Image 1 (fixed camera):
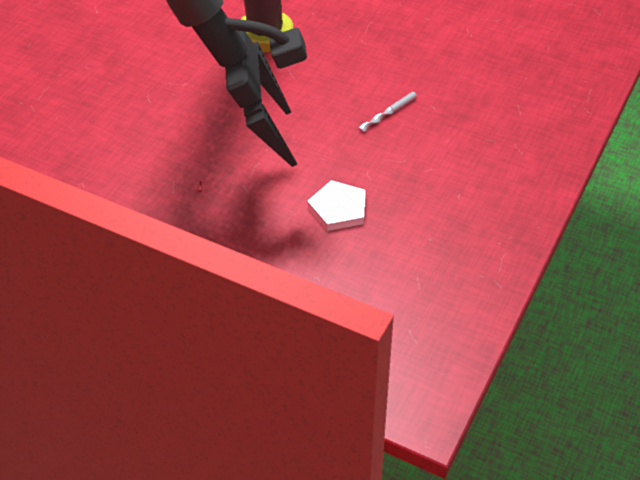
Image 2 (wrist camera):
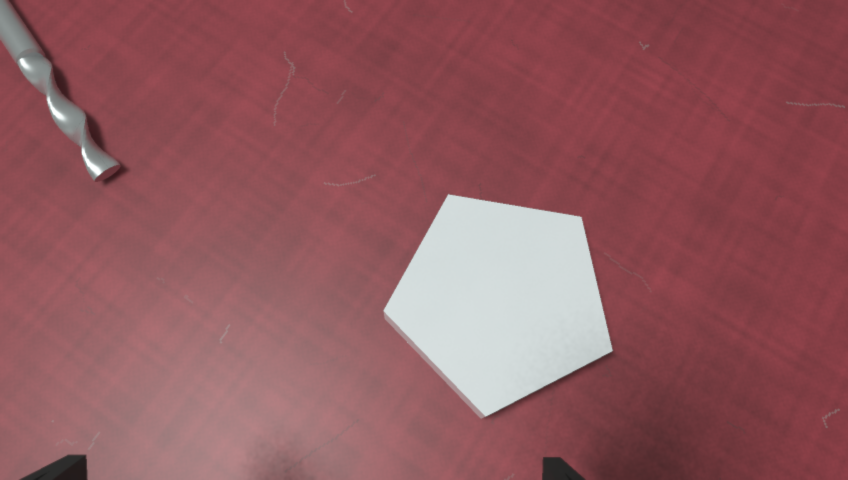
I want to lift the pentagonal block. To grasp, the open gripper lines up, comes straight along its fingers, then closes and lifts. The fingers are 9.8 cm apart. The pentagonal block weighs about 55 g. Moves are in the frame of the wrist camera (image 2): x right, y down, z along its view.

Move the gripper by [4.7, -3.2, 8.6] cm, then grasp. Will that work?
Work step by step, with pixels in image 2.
Open fingertips: [351, 292] and [631, 295]
Their height above the table: 1.8 cm
Way in: clear.
Between the pads: nothing. They close 0.2 cm short of it.
Answer: No
